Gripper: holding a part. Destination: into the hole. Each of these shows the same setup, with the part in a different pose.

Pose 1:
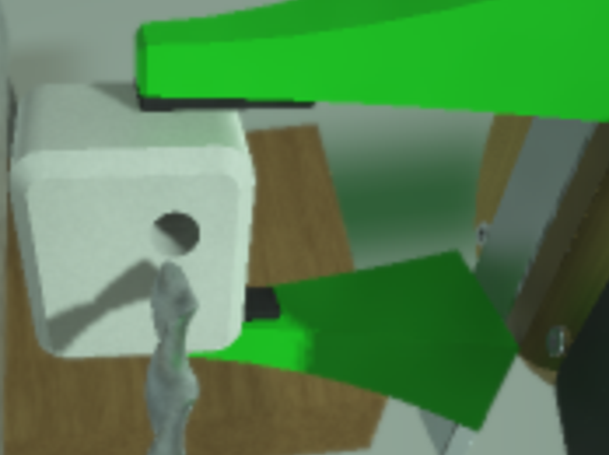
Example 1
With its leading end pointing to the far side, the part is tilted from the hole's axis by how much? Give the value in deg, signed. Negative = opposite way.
1
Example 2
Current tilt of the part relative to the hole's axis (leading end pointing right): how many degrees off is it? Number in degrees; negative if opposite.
6
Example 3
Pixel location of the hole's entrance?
[174, 235]
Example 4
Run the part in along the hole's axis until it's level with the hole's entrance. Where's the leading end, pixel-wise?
[174, 262]

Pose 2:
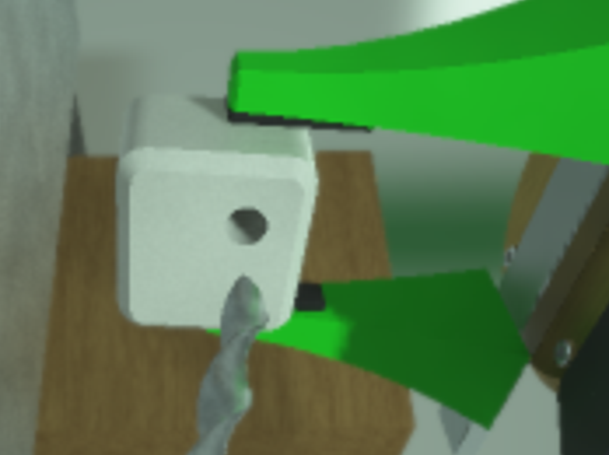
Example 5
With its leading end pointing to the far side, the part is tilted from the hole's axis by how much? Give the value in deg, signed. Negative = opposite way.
3
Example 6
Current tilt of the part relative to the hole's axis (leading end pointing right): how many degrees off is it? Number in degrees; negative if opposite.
11
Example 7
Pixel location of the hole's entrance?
[246, 226]
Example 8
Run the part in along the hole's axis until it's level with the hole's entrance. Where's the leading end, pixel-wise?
[243, 202]
